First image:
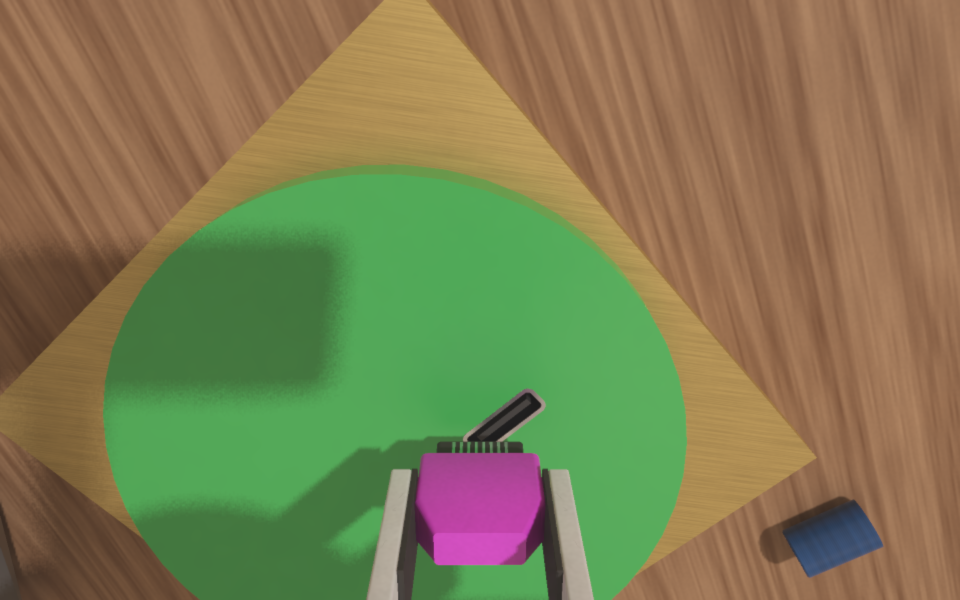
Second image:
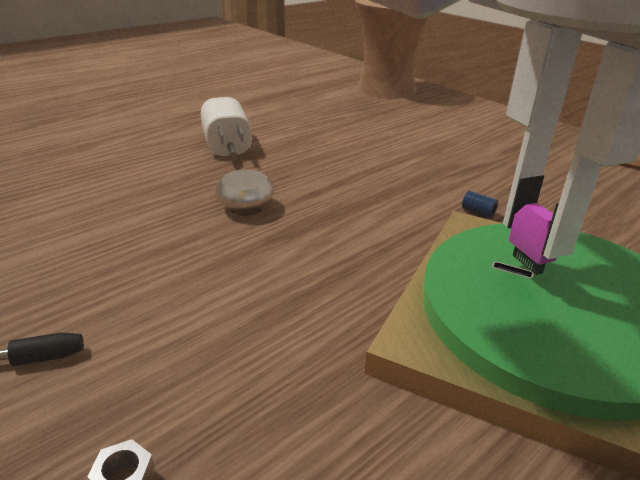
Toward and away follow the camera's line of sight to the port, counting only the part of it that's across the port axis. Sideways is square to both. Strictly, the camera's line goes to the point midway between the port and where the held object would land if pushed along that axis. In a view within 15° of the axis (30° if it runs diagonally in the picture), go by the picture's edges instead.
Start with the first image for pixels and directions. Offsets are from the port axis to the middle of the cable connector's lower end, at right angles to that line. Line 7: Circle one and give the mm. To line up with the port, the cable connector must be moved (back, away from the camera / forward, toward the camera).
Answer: Forward, toward the camera, 2.6 mm
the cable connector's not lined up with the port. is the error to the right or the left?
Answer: to the left
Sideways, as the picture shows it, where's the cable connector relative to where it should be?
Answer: Too far left
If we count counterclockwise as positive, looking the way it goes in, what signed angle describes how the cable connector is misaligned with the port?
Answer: -42°
